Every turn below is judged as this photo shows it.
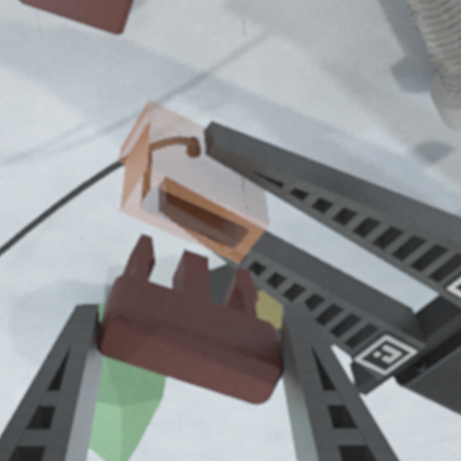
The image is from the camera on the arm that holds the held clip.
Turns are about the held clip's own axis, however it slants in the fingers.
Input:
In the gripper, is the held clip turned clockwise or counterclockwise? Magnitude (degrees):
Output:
Clockwise, 21°
